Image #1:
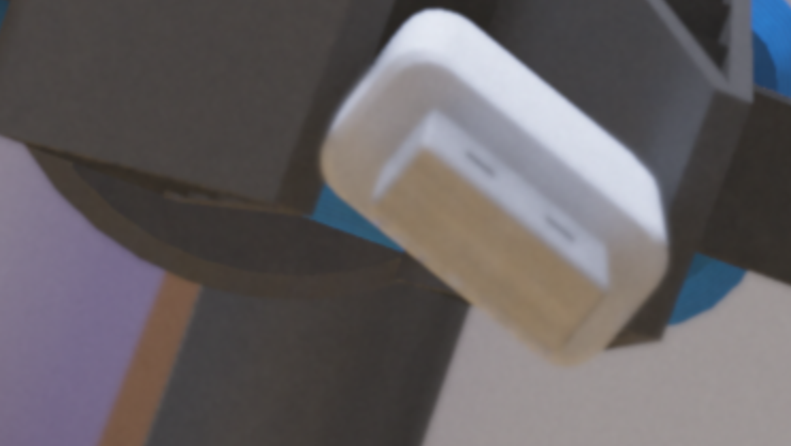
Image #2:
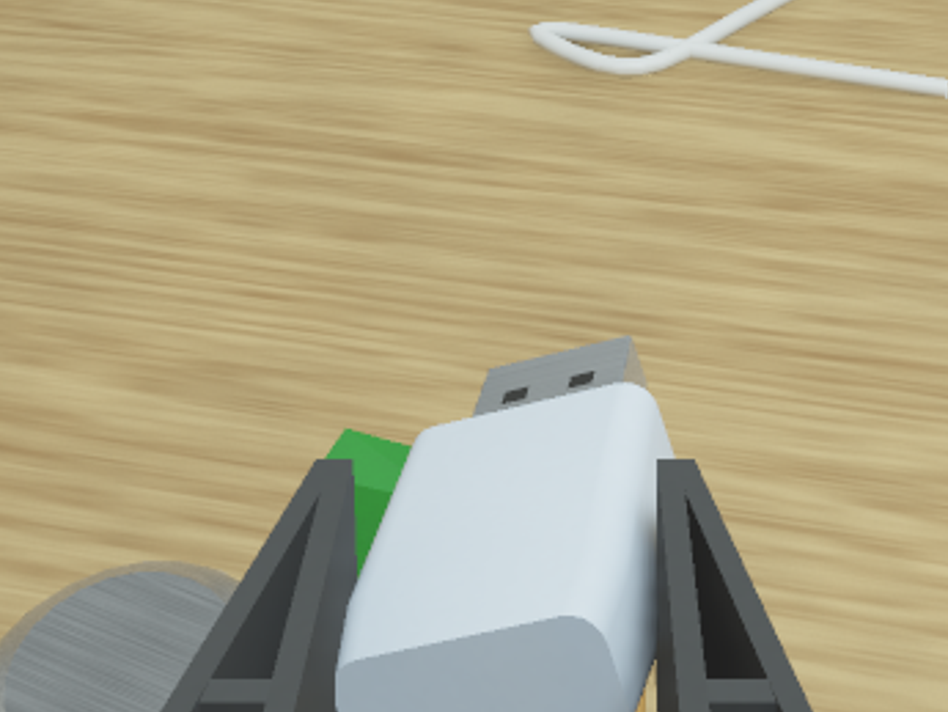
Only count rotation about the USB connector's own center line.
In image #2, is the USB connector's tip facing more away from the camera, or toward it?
Away

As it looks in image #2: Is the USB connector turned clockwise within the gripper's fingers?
No

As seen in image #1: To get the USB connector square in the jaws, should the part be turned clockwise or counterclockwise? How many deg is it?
18 degrees counterclockwise

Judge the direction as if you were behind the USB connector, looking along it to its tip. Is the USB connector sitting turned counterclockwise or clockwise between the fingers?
Counterclockwise

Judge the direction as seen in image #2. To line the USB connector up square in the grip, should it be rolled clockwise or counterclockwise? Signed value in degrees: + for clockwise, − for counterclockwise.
18
